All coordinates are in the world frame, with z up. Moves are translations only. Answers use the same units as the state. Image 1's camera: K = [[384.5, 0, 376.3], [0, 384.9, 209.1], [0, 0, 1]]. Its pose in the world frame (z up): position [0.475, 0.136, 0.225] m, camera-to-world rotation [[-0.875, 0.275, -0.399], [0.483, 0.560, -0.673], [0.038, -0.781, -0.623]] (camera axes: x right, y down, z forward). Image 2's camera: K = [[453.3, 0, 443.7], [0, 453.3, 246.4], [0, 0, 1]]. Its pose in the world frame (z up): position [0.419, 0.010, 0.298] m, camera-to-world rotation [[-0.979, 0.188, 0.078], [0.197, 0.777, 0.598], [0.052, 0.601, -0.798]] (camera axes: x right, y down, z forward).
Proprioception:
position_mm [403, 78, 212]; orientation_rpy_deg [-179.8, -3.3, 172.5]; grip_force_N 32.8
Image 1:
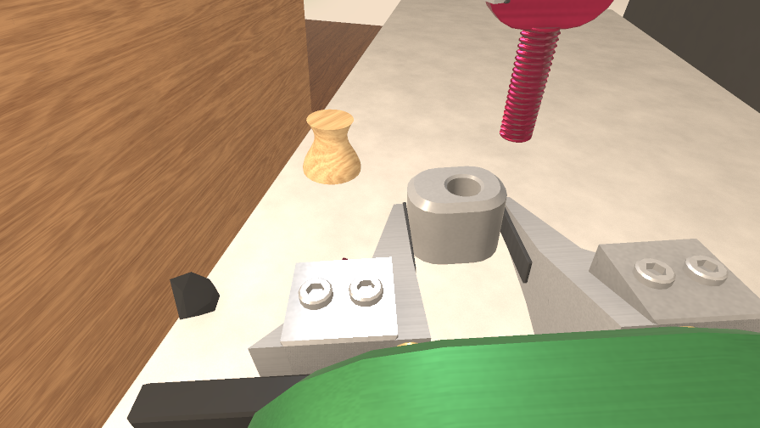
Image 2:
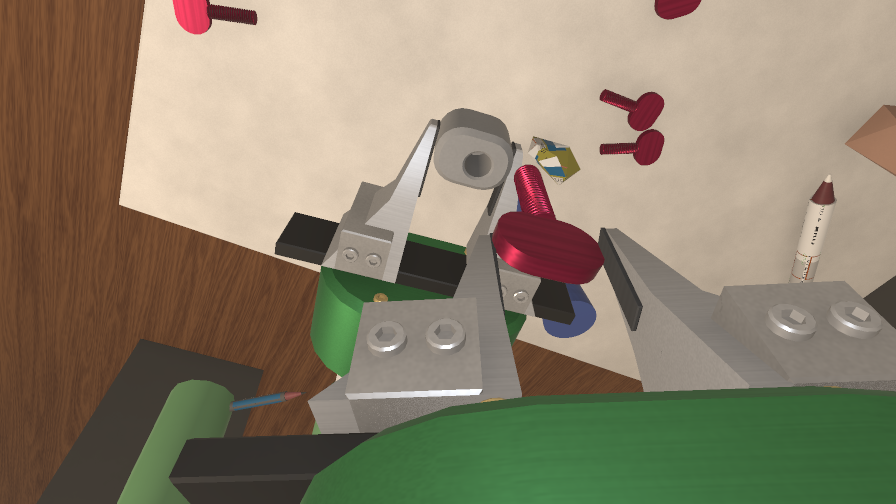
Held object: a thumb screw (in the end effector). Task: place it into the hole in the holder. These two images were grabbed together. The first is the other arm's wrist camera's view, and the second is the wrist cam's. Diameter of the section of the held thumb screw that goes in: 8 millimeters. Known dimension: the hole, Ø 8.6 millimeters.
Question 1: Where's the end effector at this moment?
[403, 78, 212]

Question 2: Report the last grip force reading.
32.8 N

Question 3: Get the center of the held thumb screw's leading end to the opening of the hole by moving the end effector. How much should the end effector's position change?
[13, -1, -11]

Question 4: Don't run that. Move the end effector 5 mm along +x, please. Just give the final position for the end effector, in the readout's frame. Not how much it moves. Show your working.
Now at [403, 78, 212]
Move by [5, 0, 0]
x: 403 + 5 = 408
y: 78 + 0 = 78
z: 212 + 0 = 212
=> [408, 78, 212]
